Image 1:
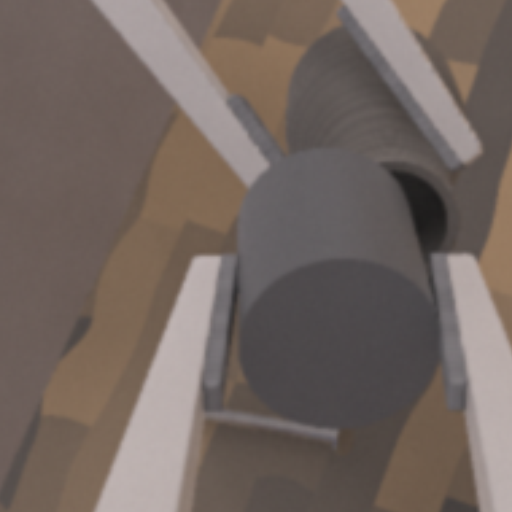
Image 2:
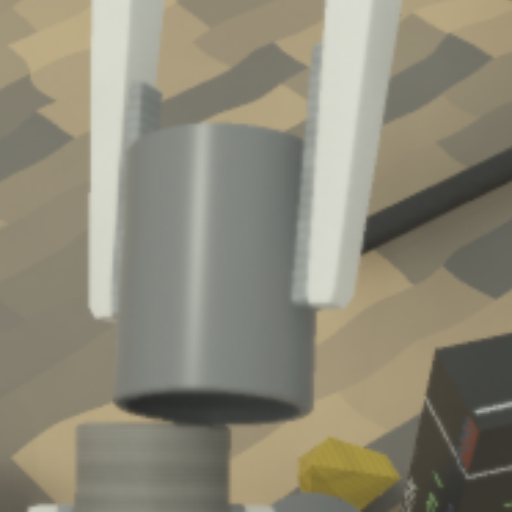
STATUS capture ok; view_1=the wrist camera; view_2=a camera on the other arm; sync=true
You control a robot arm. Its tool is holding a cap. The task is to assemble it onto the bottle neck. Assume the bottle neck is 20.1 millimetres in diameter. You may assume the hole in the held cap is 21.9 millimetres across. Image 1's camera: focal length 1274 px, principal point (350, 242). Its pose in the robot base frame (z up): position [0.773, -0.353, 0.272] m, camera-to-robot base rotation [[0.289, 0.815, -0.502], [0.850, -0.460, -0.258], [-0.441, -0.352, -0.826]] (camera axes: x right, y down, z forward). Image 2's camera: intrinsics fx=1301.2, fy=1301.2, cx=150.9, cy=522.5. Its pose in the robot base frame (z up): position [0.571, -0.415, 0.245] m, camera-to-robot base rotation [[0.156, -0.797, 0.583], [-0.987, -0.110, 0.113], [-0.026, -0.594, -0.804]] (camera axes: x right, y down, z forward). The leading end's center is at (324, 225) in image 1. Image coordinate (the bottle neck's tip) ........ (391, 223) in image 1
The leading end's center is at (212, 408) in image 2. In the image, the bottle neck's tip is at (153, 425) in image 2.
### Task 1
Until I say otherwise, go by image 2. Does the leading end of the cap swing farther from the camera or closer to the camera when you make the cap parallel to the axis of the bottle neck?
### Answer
farther
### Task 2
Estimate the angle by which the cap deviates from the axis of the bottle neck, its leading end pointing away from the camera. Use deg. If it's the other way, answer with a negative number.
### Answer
-6.9
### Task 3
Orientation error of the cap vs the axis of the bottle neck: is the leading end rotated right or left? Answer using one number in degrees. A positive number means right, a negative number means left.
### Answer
-1.6
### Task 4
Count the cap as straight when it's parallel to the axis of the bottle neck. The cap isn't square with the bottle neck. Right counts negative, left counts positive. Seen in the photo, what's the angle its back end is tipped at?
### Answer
-1.6°
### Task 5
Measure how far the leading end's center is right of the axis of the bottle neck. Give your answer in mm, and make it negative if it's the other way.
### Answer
7.5
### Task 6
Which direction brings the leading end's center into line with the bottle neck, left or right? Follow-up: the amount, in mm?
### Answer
left, 7.5 mm
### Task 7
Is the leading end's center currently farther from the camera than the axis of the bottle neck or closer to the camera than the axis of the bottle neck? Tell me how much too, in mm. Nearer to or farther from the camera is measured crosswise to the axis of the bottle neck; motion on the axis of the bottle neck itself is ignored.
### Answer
closer, 6.4 mm
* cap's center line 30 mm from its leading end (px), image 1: (339, 339)
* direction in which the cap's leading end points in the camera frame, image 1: [-0.08, -0.48, 0.87]
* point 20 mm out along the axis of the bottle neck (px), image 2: (155, 270)
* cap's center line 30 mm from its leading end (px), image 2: (222, 174)
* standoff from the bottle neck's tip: 1.9 mm
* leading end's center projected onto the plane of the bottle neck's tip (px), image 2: (212, 424)
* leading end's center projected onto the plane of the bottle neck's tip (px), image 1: (324, 220)
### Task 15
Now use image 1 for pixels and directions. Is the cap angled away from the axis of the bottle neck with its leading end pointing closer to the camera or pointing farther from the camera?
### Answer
closer
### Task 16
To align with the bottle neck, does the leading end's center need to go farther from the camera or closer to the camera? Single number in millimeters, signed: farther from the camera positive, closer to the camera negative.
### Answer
1.5
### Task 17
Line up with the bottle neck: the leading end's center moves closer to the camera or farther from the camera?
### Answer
farther
